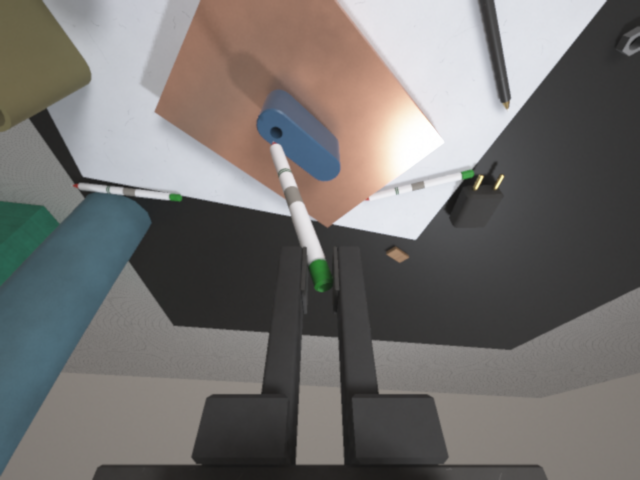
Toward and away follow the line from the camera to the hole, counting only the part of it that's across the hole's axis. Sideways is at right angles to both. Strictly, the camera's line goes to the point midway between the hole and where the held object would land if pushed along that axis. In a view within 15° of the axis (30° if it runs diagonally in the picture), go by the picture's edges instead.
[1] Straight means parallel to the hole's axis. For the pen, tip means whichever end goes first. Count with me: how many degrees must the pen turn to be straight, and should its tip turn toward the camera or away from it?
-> 7 degrees, toward the camera.
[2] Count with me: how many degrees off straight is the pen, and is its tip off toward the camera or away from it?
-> 7 degrees, away from the camera.
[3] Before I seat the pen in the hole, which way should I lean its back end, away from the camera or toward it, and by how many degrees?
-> Away from the camera, by 7 degrees.
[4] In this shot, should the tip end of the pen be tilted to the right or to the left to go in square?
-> It should be tilted to the right.
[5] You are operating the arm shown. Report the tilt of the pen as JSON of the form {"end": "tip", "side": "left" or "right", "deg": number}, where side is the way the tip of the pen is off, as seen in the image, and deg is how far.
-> {"end": "tip", "side": "left", "deg": 16}
